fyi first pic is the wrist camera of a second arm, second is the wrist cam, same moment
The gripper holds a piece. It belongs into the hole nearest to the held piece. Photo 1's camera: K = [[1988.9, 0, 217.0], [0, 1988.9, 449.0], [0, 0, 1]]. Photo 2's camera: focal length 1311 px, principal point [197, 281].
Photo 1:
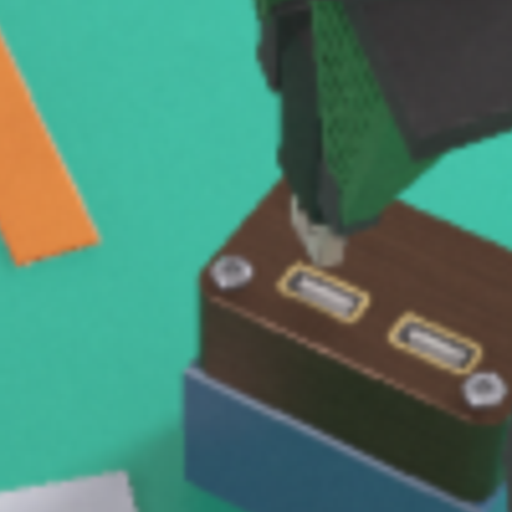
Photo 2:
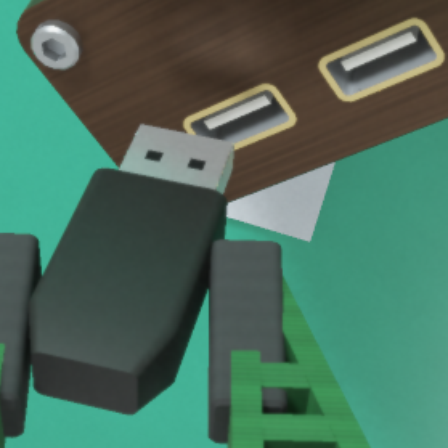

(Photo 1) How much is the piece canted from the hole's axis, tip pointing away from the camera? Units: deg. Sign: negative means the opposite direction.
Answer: 0

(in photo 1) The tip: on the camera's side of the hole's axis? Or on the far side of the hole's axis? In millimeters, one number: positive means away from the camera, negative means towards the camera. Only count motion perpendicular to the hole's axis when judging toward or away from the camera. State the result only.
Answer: +5

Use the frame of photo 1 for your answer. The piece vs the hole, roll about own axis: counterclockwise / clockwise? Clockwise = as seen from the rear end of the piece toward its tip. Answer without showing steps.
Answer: Clockwise

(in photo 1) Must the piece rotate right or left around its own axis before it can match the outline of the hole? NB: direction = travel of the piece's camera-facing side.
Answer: Right
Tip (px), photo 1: [316, 240]
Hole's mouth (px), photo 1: [323, 292]
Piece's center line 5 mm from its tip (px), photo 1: [318, 219]
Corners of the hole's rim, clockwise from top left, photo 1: [298, 267], [365, 298], [349, 318], [282, 287]
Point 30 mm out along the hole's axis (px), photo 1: [333, 160]
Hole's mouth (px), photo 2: [239, 121]
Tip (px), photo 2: [186, 146]
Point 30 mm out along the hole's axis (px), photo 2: [177, 279]
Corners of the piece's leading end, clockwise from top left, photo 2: [140, 122], [235, 141], [232, 170], [139, 151]
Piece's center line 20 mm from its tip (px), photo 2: [141, 252]
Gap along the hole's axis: 7 mm
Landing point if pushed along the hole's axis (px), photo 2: [201, 112]
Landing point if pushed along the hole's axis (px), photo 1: [314, 271]
